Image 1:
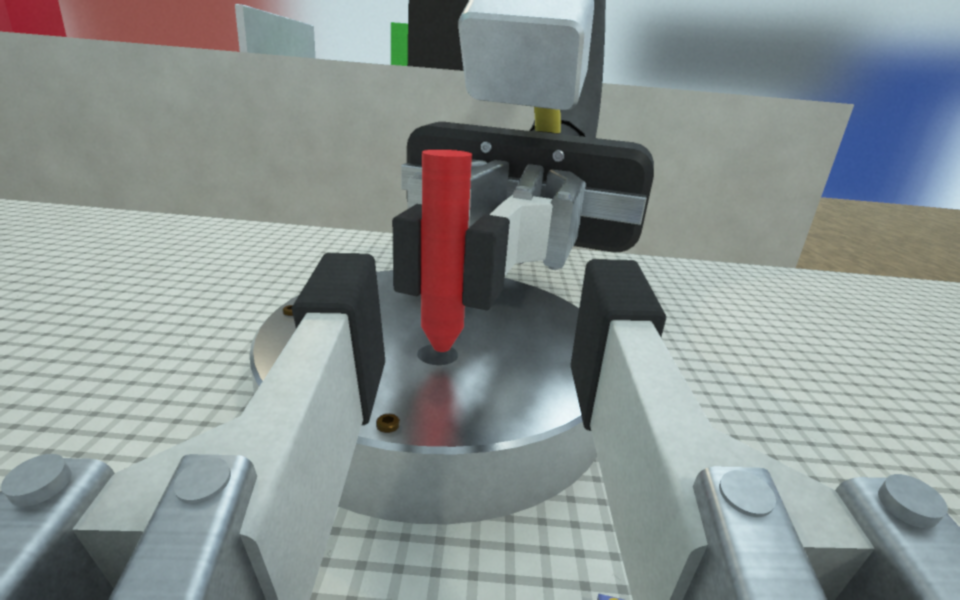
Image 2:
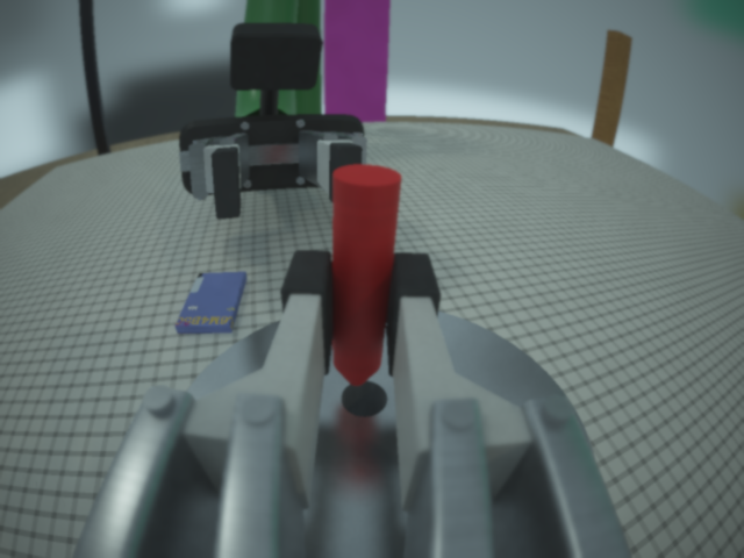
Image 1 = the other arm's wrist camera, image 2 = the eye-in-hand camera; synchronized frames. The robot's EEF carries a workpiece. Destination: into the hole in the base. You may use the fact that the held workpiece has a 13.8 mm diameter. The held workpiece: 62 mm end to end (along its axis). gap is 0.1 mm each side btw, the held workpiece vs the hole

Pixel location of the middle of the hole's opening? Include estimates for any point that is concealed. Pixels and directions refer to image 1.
[437, 354]
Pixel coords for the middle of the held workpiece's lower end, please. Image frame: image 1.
[441, 347]
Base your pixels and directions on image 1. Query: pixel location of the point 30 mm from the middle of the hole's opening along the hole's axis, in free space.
[441, 272]
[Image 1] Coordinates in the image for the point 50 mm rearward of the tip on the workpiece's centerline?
[445, 196]
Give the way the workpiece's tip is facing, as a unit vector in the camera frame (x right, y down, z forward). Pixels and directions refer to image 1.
[-0.05, 0.92, 0.40]
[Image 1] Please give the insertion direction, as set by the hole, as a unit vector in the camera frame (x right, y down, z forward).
[-0.08, 0.91, 0.41]
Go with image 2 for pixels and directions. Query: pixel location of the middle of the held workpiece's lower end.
[356, 378]
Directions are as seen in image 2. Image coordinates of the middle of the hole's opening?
[364, 398]
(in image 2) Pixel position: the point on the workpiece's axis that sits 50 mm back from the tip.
[364, 227]
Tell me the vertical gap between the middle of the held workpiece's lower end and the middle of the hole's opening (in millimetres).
5.0 mm
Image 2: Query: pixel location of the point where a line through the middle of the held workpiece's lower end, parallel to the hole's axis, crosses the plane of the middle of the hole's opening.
[356, 389]
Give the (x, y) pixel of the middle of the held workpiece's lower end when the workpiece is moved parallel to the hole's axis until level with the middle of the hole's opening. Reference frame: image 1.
[441, 360]
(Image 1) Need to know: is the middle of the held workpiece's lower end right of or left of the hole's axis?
Right
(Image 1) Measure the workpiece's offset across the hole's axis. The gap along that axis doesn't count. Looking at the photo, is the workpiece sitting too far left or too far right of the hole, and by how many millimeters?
Too far right, 1.3 mm
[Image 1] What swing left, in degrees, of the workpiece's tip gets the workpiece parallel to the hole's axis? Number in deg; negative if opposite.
+1.3
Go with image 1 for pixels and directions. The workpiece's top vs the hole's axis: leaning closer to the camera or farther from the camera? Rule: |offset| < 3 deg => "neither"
neither
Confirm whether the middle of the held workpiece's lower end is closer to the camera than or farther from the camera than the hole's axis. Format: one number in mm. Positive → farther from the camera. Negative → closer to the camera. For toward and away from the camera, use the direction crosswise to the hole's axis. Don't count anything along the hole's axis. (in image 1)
-4.1
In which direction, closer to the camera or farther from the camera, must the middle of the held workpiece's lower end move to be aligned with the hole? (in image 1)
Farther
